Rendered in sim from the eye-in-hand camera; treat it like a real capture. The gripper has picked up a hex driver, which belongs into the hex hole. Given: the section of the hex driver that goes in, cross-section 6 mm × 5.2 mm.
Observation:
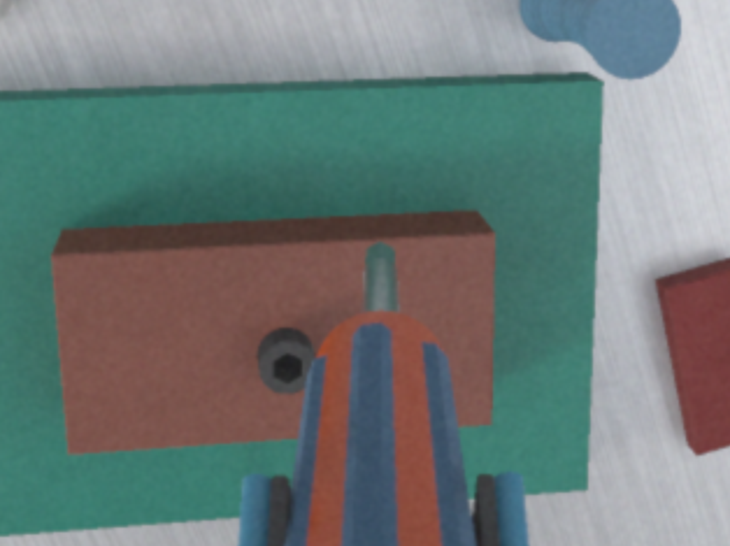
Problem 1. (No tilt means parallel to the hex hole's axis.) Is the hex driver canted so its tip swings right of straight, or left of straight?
Right
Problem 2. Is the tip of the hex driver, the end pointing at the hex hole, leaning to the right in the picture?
Yes
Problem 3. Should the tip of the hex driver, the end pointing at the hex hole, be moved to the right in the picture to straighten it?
No
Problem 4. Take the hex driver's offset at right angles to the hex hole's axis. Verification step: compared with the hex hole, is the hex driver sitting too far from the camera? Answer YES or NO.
NO
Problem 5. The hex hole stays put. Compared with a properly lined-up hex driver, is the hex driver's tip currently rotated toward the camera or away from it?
The tip is rotated 2° away from the camera.
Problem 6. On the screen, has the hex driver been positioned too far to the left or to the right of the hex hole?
It has been positioned too far to the right.
